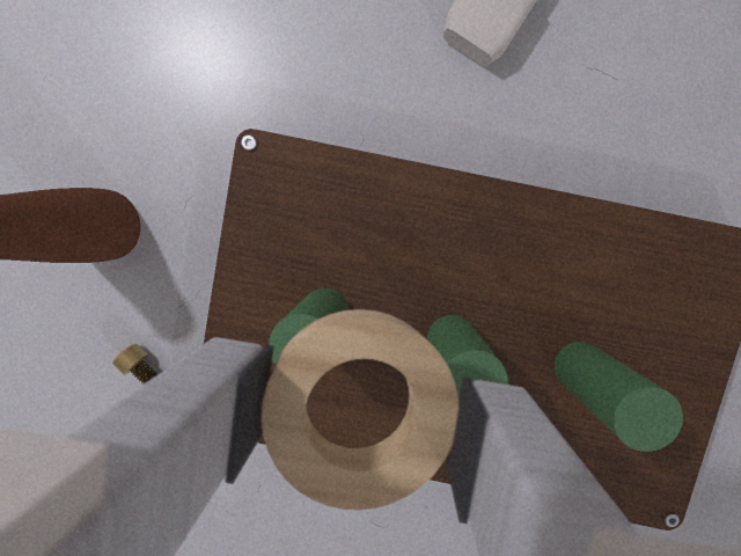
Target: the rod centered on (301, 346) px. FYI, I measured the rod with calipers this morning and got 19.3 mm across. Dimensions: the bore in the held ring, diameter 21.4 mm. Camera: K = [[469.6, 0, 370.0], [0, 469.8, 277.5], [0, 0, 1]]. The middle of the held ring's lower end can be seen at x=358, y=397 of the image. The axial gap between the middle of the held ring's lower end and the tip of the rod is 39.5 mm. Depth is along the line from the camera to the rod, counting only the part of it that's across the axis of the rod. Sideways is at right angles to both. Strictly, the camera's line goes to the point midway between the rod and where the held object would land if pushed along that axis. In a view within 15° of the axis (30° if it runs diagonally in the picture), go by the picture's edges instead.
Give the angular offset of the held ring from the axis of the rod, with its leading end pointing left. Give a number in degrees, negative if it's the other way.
+7
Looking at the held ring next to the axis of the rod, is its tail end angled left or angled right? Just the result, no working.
right
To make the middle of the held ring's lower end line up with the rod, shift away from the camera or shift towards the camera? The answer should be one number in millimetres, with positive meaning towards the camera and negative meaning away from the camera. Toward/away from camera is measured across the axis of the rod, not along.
-8.0
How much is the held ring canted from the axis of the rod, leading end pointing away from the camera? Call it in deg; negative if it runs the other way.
+6
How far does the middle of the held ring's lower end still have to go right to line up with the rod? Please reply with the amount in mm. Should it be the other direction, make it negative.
-17.3
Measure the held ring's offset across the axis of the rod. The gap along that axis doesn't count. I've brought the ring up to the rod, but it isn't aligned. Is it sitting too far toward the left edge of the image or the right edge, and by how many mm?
The right edge, 17.3 mm
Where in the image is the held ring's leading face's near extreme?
x=392, y=316
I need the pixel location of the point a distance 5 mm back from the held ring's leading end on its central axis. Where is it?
x=360, y=406
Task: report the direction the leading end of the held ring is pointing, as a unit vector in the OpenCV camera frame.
[-0.11, -0.08, 0.99]
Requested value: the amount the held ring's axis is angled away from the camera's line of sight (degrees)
20
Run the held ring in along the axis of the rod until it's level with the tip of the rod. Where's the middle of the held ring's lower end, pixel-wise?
x=367, y=345
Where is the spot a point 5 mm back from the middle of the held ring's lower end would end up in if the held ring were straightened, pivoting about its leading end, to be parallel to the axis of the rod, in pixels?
x=356, y=407
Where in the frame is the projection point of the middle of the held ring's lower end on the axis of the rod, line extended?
x=265, y=398
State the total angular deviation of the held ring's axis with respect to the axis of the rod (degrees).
9
